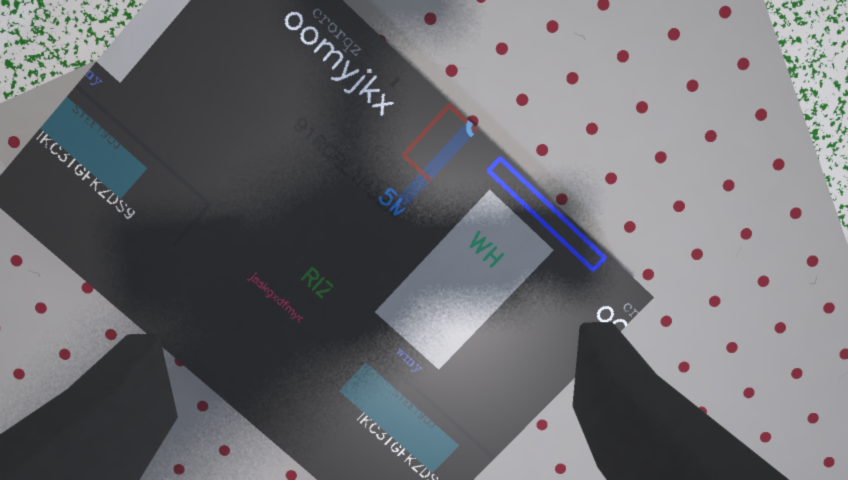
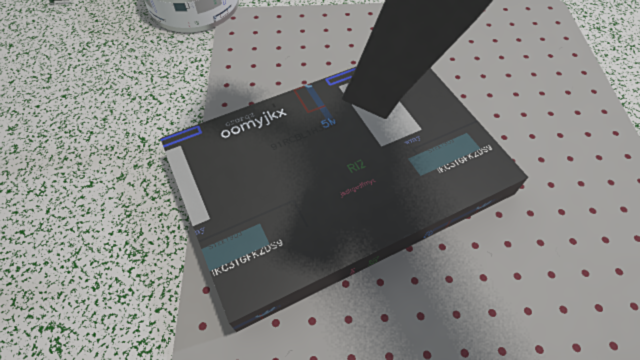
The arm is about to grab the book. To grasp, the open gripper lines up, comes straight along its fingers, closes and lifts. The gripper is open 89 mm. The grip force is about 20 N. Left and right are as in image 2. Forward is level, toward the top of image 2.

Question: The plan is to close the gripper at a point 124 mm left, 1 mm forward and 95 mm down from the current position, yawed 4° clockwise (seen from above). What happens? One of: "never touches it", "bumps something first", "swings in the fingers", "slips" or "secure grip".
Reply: slips
